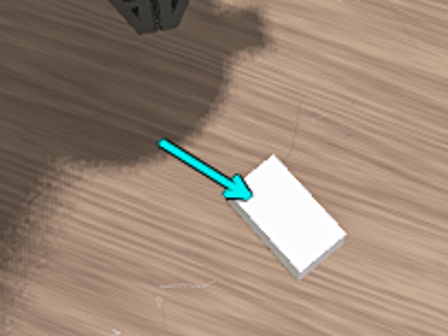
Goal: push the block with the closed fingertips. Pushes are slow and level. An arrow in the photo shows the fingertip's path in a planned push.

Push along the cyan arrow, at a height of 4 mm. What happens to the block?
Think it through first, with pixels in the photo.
The push goes from (162, 143) to (246, 195).
In the photo, it goes mostly right.
The center of mass is at (286, 218).
The push's line passes through the center of mass.
Pushing right, through the center of mass, slides it with almost no turn.
Answer: It slides along with almost no turn.
